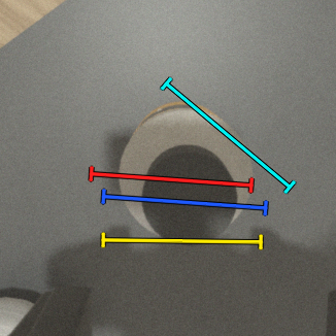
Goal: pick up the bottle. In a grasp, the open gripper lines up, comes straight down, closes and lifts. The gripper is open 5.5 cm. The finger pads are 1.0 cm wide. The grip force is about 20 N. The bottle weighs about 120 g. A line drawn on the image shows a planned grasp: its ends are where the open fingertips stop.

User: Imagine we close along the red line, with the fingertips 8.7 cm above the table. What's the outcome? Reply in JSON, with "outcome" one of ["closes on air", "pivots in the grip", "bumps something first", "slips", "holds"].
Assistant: {"outcome": "holds"}
